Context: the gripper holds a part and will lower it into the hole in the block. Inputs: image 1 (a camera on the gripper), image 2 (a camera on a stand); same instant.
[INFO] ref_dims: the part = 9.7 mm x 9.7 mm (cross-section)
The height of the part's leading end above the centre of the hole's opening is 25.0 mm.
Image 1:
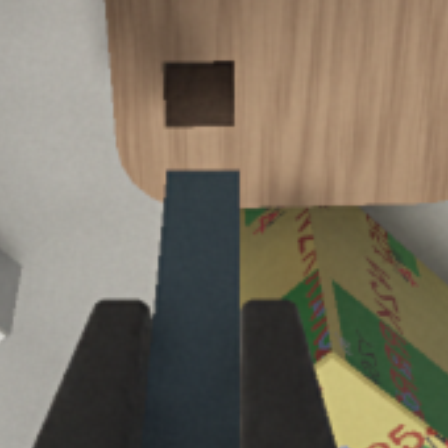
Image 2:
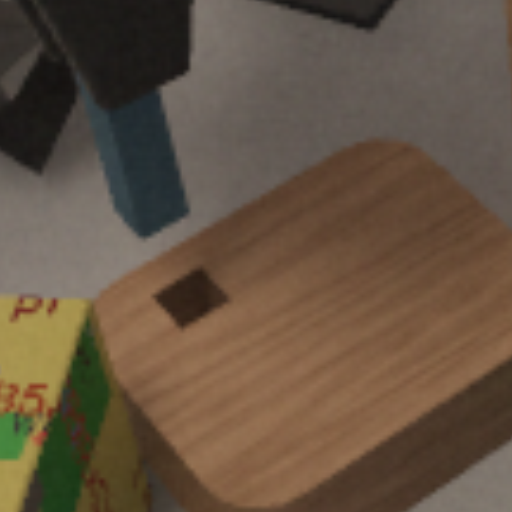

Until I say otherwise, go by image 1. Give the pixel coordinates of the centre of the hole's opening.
[199, 94]

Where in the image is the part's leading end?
[203, 201]

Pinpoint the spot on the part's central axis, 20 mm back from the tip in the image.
[200, 287]

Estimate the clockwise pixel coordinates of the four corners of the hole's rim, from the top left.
[162, 62], [234, 60], [234, 126], [165, 127]

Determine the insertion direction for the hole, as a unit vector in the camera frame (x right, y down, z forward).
[-0.04, -0.66, 0.75]

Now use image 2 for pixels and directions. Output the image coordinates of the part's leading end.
[152, 212]

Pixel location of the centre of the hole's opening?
[191, 297]

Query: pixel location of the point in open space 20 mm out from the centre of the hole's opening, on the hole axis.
[172, 223]

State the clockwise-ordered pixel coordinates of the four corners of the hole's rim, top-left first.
[151, 295], [200, 266], [231, 299], [181, 329]

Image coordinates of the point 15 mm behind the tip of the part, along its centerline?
[135, 149]

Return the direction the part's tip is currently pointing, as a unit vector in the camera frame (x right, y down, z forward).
[0.09, 0.77, 0.63]

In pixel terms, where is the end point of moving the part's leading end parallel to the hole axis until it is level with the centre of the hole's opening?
[177, 306]

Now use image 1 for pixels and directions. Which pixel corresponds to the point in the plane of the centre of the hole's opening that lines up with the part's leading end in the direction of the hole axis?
[199, 113]

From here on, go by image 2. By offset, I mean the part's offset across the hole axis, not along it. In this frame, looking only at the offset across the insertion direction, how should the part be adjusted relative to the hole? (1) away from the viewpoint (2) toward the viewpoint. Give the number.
1

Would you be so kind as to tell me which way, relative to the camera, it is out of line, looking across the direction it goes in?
Toward the camera
